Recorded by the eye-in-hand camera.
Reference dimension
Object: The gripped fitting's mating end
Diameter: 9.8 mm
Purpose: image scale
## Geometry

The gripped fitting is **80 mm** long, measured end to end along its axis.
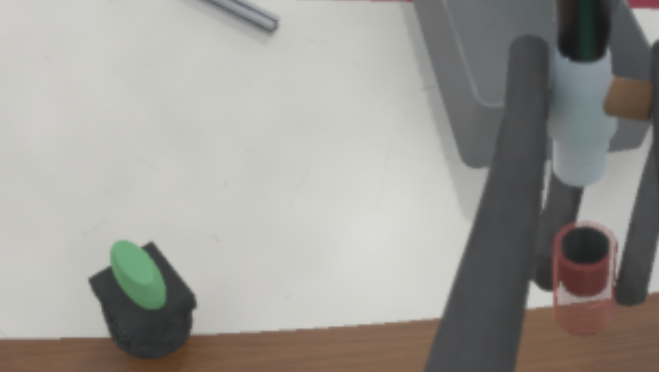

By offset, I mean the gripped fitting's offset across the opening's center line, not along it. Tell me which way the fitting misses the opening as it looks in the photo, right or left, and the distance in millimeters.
Left, 1.4 millimeters

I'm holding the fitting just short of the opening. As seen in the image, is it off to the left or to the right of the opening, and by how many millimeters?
To the left, 1.4 mm
